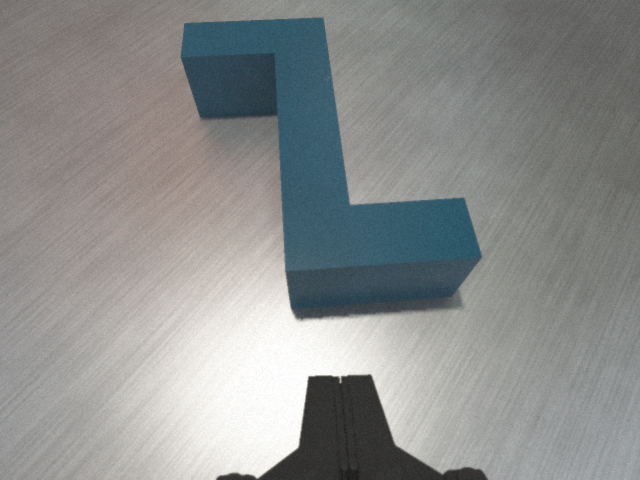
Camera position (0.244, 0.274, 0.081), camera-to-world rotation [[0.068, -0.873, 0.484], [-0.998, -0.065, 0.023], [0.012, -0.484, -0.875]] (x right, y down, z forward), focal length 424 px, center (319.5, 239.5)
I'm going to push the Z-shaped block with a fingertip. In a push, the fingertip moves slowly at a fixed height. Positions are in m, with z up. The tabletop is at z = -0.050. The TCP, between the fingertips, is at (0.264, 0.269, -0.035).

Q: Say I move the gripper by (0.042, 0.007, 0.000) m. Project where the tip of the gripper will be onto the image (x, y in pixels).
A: (322, 245)

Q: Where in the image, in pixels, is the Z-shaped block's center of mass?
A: (308, 150)

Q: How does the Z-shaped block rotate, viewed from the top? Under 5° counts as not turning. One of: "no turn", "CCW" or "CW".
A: no turn
